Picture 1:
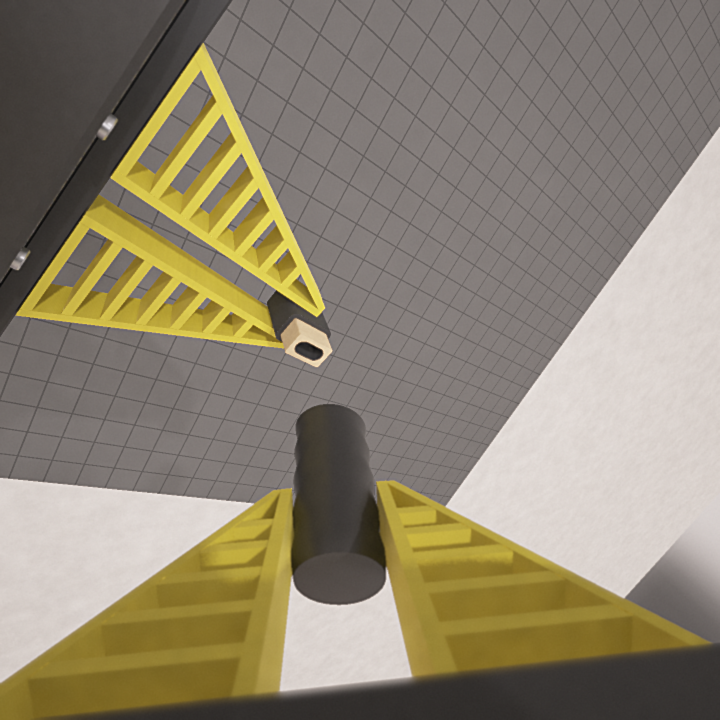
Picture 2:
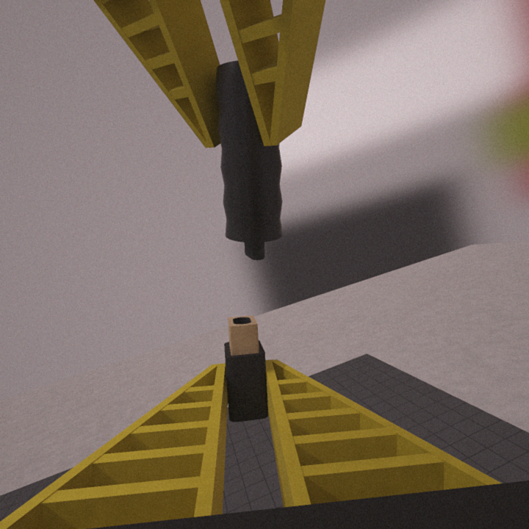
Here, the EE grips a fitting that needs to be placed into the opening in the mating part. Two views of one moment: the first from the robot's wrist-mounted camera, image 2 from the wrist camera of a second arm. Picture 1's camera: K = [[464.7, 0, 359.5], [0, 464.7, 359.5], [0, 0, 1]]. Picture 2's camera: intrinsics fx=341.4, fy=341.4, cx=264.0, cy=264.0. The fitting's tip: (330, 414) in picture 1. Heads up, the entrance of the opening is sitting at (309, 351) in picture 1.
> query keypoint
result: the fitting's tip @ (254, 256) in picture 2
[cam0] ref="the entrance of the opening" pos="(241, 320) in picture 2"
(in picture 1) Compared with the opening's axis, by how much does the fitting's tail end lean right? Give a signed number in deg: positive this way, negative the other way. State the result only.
-9
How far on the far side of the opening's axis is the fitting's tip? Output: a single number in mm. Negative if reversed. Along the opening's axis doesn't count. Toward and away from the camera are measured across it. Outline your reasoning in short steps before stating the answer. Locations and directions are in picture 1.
Picture 1: tip at (330, 414), opening at (309, 351)
Picture 2: tip at (254, 256), opening at (241, 320)
Let g be the gap along the axis, d the offset away from picture 1's camera, and s the offset to the right in picture 1
s ≈ -0.1 mm
In picture 1 it looks 17.6 mm out along the axis: 0.66 g + 0.75 d = 17.6
In picture 2 it looks 18.0 mm out along the axis: 0.98 g + 0.17 d + 0.12 s = 18.0
Solving: g = 16.9 mm, d = 8.6 mm
Final answer: +8.6
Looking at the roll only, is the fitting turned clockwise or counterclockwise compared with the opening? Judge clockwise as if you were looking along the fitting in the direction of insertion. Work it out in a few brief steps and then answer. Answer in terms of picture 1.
Across its tip, its midline runs from (316, 410) to (343, 418)
Matched to the opening, that would run from (318, 407) to (341, 421)
So it's rolled about 16° counterclockwise
Final answer: Counterclockwise
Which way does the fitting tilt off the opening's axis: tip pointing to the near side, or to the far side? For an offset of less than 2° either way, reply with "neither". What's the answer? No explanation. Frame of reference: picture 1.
Far side
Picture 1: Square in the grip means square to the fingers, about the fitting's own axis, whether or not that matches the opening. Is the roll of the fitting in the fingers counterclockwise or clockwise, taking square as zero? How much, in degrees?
Clockwise, 26°
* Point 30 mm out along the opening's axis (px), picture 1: (336, 432)
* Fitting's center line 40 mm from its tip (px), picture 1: (337, 541)
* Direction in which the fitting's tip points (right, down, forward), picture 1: [-0.09, -0.50, 0.86]
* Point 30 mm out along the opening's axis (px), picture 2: (235, 208)
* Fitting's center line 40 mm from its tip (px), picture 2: (248, 104)
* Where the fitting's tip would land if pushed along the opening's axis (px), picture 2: (258, 314)
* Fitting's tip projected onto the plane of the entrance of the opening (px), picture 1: (315, 372)
